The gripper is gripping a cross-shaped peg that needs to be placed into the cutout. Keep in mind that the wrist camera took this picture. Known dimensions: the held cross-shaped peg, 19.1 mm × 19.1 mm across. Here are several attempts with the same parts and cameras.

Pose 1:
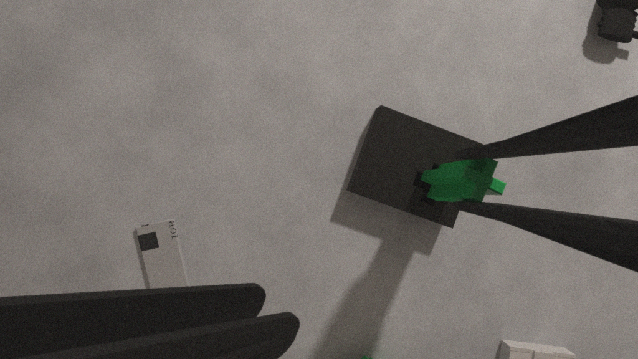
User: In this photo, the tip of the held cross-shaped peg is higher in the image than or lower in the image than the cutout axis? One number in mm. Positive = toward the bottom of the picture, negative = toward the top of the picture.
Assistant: -1.5

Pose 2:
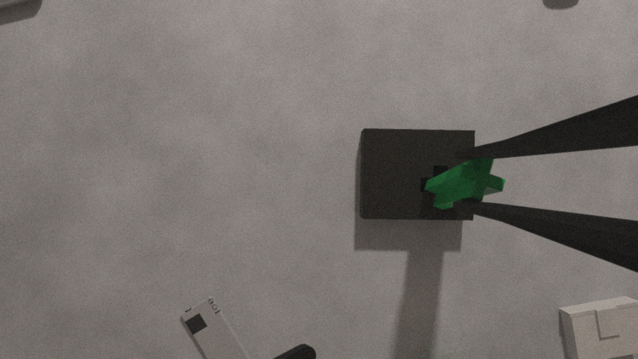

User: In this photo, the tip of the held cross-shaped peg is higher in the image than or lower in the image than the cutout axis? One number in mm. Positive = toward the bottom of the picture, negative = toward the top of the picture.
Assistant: 3.0
